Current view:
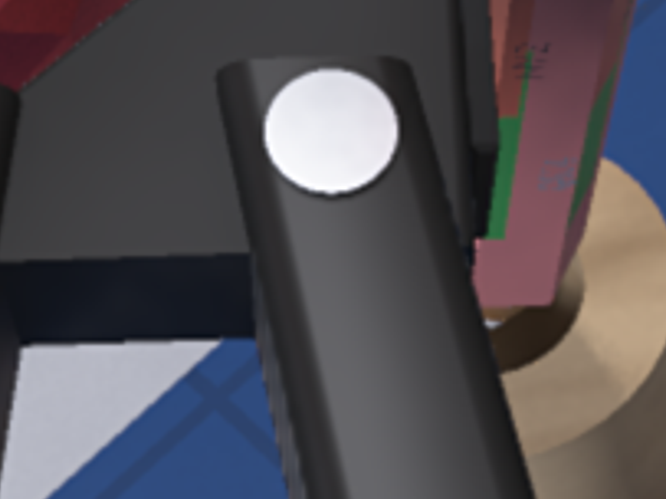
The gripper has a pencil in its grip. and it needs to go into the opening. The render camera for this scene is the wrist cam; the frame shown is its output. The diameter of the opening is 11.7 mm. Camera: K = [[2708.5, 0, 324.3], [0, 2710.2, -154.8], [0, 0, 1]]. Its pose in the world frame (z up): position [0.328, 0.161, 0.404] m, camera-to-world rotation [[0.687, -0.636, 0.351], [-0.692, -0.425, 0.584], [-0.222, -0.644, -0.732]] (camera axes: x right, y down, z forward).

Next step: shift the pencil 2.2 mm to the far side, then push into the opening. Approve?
No. Tilt the pencil's top 9° left and 15° to the far side, pivoting on its lower end. Then make that move, and push it straight in.

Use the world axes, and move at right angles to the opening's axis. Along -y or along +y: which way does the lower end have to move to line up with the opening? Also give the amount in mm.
1.6 mm +y

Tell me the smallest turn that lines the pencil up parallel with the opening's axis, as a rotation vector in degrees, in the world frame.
[-17, 0, 0]

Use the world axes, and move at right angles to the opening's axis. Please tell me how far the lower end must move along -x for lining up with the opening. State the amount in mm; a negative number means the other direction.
-1.5

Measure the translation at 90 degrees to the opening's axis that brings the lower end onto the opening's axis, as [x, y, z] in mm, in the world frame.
[1.5, 1.6, 0.0]
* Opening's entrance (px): [489, 290]
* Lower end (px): [492, 319]
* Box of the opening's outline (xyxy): [395, 209, 585, 376]
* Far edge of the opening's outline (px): [463, 215]
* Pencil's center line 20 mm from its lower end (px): [511, 194]
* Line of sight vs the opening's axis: 33°
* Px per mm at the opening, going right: 16.4

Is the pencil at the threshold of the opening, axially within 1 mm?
Yes
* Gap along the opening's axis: 0.3 mm
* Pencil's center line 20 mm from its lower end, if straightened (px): [427, 131]
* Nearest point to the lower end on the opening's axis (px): [488, 288]
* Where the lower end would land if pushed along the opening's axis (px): [493, 321]
